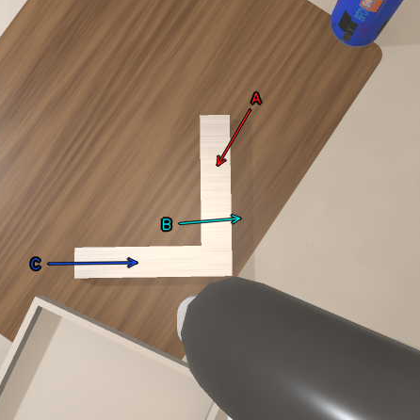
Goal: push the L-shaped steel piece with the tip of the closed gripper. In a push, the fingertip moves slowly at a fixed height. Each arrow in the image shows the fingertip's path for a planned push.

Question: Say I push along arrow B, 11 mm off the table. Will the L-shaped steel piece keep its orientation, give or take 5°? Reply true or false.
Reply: true
